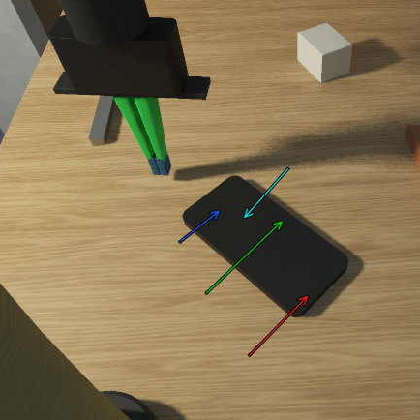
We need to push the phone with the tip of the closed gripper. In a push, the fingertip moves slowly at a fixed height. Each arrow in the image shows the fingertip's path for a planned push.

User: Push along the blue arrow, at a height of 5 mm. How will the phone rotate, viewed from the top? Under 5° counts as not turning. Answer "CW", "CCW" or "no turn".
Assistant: CW

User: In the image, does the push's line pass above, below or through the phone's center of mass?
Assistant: Above it

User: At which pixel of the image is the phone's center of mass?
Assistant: (262, 239)

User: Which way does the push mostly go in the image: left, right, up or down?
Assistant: right
